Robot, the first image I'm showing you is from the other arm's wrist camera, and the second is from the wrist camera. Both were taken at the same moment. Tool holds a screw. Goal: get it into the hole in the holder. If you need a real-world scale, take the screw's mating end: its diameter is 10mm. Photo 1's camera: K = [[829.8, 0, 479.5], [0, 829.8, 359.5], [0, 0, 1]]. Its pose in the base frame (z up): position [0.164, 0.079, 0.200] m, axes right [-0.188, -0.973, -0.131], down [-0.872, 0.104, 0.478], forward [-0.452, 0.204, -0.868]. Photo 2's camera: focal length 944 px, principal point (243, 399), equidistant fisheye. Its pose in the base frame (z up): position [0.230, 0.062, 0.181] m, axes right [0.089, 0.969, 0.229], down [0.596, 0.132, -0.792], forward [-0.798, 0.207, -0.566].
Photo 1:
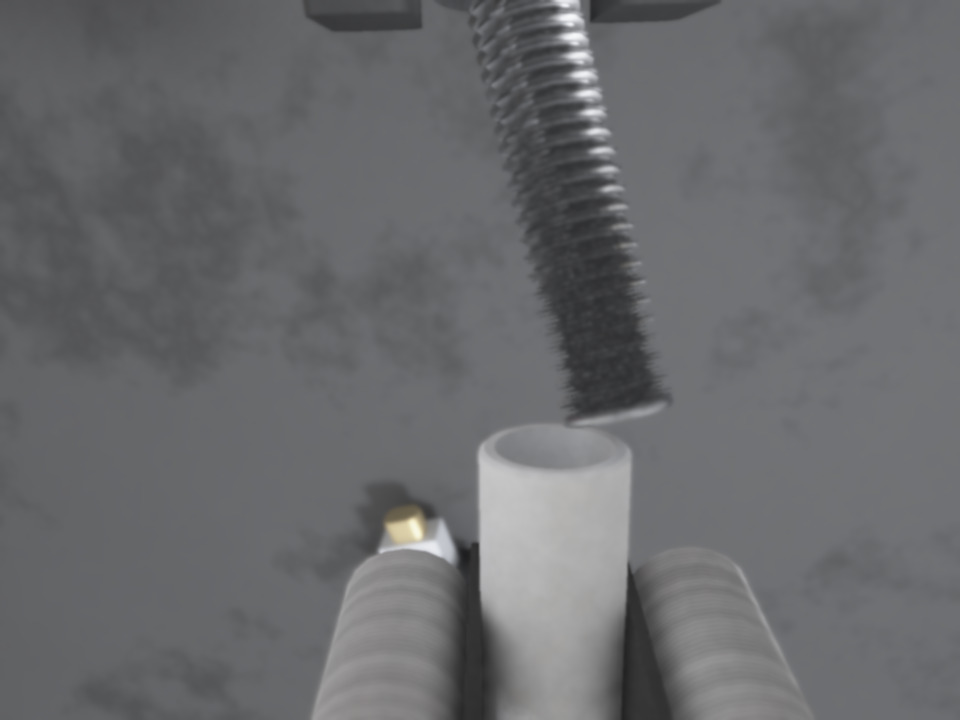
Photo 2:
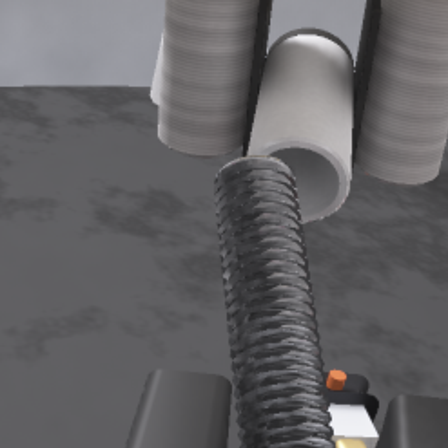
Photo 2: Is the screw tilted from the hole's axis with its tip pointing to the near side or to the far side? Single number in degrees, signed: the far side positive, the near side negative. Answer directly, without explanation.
-15
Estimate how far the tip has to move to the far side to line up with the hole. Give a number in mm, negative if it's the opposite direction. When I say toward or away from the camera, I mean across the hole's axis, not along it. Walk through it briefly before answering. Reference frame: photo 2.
Photo 2: tip at (253, 179), hole at (296, 182)
Photo 1: tip at (618, 415), hole at (554, 446)
Let g be the gap along the axis, d the offset away from photo 2's camera, and s the offset to the right in photo 2
s ≈ -5.3 mm
In photo 2 it looks 0.1 mm out along the axis: 0.58 g + 0.81 d + 0.03 s = 0.1
In photo 1 it looks 2.7 mm out along the axis: 0.94 g + 0.35 d - 0.03 s = 2.7
Solving: g = 3.5 mm, d = -2.2 mm
Final answer: 2.2
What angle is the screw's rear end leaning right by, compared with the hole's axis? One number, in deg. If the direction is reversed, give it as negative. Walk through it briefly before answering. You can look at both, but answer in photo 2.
Tip at (253, 179)
30 mm back along its center line: (282, 402)
If it were straight, that would be at (223, 356)
The difference has a component of 65.5 px right
At about 9.89 px/mm, that's 65.5 / 9.89 = 6.6 mm
Its rear end leans asin(6.6 / 30) = 13° that way, so its tip points left
Final answer: 13
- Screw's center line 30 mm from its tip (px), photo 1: (539, 73)
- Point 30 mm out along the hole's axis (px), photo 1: (559, 92)
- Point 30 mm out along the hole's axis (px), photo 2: (276, 353)
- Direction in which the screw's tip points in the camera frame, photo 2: [-0.09, -0.90, 0.43]
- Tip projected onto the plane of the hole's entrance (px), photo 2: (256, 162)
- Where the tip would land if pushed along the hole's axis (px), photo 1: (617, 455)
